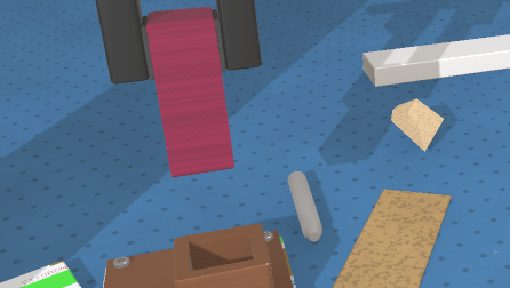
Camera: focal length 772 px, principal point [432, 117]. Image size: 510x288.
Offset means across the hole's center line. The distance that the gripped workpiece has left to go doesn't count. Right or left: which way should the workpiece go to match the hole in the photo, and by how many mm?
Right, 1.5 mm
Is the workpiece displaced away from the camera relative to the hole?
Yes
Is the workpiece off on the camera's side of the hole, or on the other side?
the other side
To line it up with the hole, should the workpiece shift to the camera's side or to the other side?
the camera's side
